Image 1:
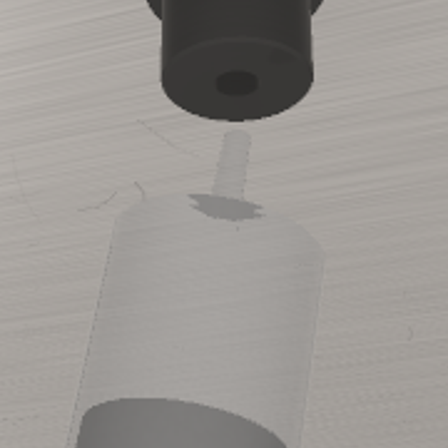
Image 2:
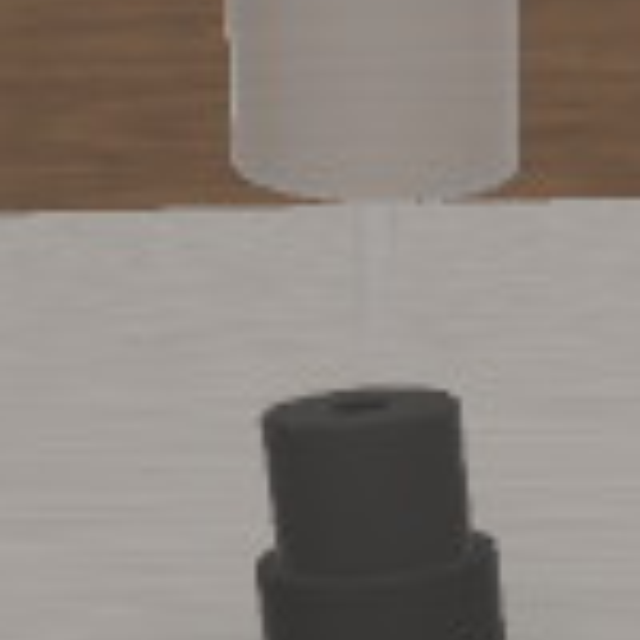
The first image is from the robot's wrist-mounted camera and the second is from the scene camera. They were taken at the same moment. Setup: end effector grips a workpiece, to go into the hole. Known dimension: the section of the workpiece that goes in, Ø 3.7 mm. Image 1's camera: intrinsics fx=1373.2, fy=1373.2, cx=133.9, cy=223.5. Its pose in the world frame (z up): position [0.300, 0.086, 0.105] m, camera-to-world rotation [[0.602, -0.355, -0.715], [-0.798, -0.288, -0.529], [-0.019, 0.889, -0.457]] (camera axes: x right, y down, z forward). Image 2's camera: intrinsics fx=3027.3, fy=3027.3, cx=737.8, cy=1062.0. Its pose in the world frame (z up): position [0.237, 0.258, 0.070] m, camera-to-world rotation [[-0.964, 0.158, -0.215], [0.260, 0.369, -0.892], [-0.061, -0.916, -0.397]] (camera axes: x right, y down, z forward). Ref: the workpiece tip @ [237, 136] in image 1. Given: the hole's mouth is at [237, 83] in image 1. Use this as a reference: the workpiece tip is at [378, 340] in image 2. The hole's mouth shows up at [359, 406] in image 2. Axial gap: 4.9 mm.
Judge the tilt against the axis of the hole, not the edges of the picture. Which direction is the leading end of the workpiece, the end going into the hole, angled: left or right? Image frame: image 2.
left
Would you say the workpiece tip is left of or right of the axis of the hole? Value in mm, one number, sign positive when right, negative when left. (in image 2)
2.2
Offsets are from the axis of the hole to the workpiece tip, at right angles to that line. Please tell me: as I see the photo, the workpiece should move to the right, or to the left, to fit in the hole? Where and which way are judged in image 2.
To the left
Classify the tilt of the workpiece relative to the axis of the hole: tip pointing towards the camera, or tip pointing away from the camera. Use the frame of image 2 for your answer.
away
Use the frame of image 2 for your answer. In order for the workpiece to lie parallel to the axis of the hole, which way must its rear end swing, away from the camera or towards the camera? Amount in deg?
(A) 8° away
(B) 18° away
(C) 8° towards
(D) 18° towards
A
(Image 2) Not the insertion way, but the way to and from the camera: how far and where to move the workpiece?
2.4 mm closer to the camera
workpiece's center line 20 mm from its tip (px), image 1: [209, 295]
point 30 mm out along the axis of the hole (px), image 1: [241, 334]
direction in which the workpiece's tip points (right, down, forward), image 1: [0.18, -0.86, 0.48]
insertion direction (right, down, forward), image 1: [0.02, -0.89, 0.46]
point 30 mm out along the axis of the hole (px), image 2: [318, 32]
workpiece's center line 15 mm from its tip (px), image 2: [375, 161]
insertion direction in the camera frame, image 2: [0.06, 0.92, 0.40]
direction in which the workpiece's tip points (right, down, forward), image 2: [-0.04, 0.86, 0.51]
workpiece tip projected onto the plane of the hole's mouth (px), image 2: [384, 398]
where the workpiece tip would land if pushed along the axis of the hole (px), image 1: [236, 99]
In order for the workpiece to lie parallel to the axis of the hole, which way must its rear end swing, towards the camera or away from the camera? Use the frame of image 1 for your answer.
away
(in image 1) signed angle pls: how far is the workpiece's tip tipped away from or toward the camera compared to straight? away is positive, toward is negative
+3°
